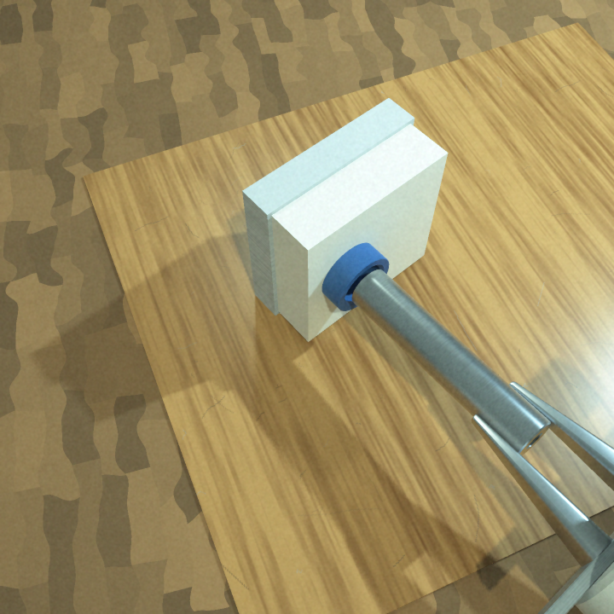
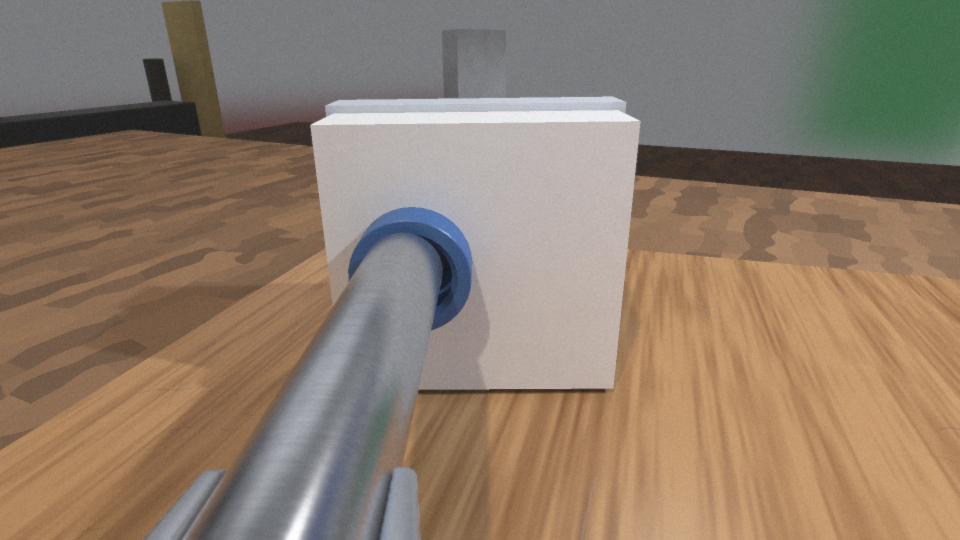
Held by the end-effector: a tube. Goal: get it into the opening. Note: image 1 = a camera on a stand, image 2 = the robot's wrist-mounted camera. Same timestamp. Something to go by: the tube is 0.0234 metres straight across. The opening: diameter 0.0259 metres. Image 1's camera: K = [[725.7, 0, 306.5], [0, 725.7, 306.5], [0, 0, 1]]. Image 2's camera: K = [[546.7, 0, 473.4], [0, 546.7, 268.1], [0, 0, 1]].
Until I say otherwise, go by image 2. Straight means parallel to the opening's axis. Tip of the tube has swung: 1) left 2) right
2
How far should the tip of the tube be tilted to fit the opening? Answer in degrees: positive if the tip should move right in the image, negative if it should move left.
-2°
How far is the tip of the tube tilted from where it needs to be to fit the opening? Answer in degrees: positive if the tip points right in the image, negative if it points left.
+2°
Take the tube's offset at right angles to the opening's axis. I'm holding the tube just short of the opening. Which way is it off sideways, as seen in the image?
Left.
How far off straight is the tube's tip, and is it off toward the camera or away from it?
2°, away from the camera
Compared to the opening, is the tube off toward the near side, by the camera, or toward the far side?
Toward the near side, 4 mm.
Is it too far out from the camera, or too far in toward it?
Too far in toward the camera, 4 mm.
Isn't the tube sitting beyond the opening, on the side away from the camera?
No
